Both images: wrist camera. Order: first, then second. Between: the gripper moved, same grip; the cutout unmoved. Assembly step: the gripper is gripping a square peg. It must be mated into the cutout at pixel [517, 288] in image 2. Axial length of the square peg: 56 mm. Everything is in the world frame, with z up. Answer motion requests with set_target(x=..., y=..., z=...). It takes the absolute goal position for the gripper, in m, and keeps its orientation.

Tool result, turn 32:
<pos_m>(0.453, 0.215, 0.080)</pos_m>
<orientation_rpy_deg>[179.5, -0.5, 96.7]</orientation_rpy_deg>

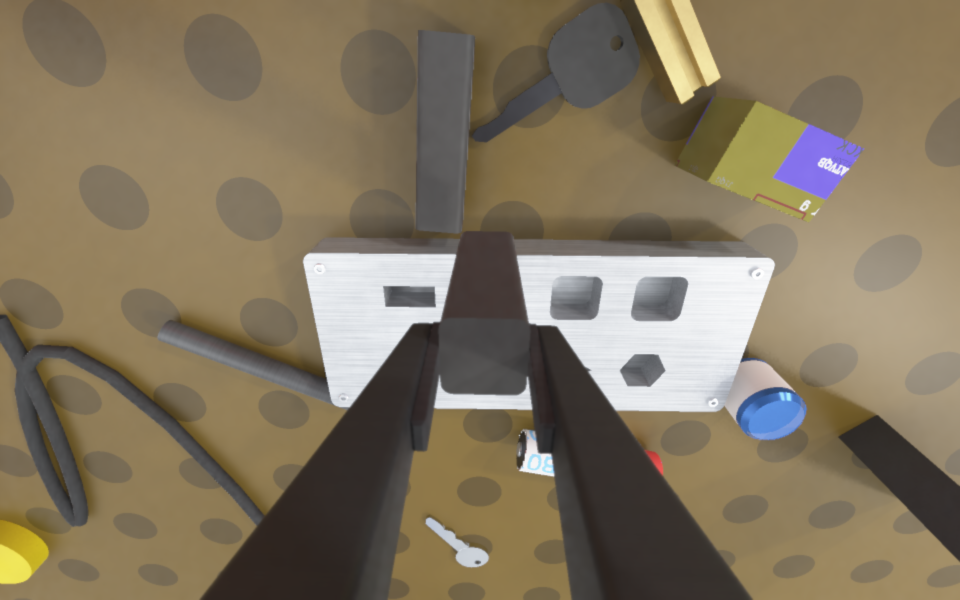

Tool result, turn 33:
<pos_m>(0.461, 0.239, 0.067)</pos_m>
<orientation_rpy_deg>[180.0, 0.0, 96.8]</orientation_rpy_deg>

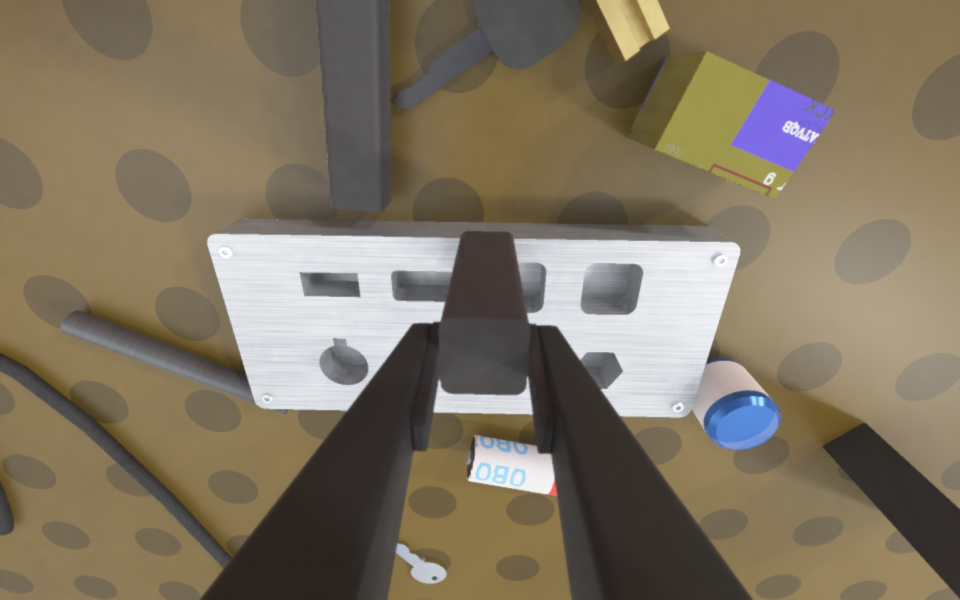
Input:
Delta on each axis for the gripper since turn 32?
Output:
(0.008, 0.024, -0.013)
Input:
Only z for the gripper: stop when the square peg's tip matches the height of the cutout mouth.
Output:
set_target(x=0.461, y=0.239, z=0.063)
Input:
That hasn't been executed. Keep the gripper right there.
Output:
set_target(x=0.461, y=0.239, z=0.067)
